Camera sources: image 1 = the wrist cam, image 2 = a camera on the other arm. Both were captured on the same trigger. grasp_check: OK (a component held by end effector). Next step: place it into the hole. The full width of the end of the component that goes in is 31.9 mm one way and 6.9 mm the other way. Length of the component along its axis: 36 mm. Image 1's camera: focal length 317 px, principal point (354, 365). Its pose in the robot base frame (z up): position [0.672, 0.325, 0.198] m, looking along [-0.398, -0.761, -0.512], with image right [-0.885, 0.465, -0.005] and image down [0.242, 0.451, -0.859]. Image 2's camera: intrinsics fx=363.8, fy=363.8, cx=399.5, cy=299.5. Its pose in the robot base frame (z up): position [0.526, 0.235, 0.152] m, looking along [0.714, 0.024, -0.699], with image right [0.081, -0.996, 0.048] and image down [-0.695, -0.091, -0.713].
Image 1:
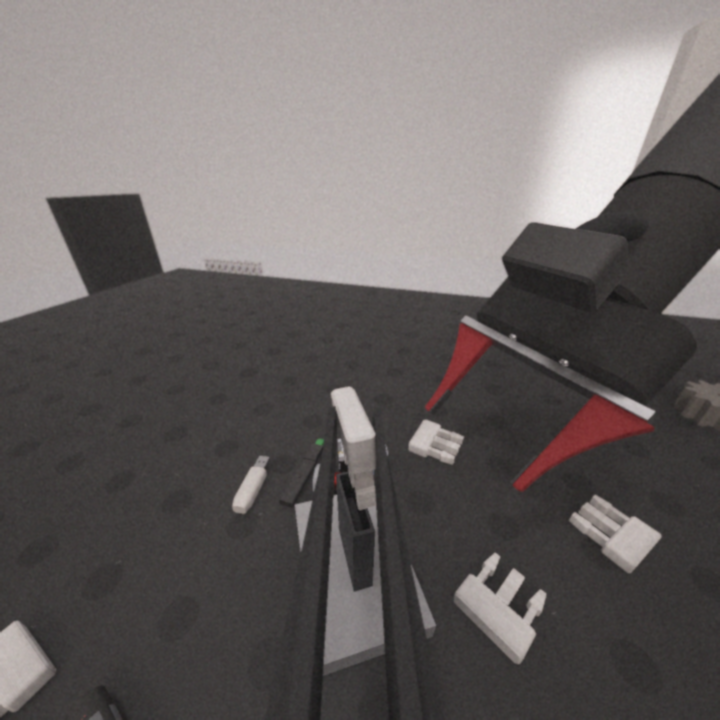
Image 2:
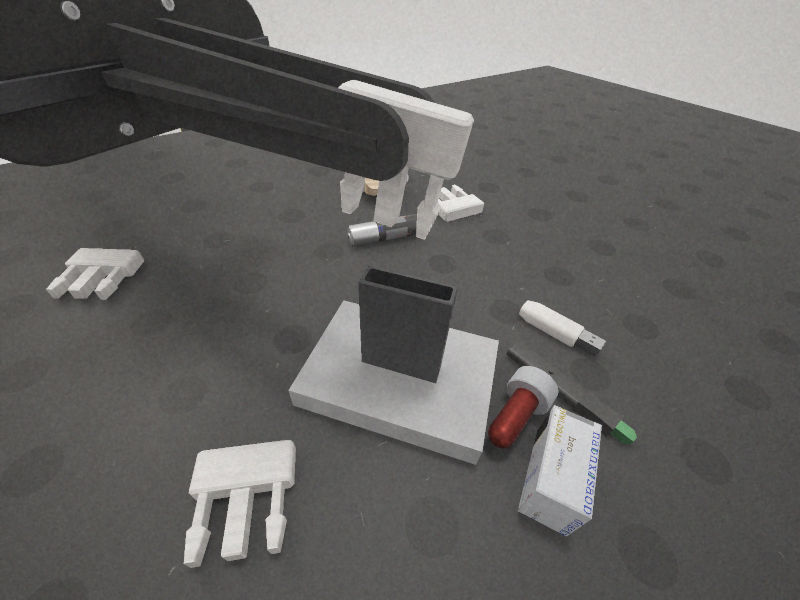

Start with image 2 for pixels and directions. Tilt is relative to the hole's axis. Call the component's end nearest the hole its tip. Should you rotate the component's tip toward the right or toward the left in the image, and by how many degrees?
Toward the right, 7°

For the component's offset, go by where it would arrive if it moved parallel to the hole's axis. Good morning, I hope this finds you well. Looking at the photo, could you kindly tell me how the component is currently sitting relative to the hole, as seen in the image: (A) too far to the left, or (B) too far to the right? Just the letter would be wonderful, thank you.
A

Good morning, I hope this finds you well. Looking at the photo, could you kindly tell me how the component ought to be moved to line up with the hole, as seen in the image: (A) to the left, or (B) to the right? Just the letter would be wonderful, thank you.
B

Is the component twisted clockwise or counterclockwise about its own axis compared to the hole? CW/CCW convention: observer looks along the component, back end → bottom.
clockwise

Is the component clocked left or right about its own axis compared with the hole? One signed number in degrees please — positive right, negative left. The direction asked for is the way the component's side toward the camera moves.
-2

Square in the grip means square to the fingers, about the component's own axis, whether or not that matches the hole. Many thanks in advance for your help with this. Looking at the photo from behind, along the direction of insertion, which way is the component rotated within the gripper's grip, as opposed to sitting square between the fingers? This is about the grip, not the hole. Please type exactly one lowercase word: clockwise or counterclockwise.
counterclockwise

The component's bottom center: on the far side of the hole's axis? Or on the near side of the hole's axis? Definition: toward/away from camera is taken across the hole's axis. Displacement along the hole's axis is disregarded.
far side

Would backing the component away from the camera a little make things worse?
Yes

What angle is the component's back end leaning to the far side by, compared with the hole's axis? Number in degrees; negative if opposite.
2
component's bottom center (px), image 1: (359, 480)
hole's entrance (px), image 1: (353, 499)
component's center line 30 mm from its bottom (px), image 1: (351, 422)
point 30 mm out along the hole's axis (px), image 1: (353, 455)
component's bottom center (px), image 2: (386, 220)
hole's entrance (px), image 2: (408, 284)
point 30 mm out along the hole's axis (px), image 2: (414, 212)
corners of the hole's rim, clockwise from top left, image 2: (370, 267), (453, 287), (449, 301), (363, 280)
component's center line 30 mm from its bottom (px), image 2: (402, 124)
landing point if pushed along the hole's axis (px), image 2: (384, 278)
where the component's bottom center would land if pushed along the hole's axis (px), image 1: (358, 516)

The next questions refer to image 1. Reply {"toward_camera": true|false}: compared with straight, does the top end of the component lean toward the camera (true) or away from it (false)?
{"toward_camera": false}

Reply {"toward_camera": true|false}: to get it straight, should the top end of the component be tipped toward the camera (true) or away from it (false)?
{"toward_camera": true}
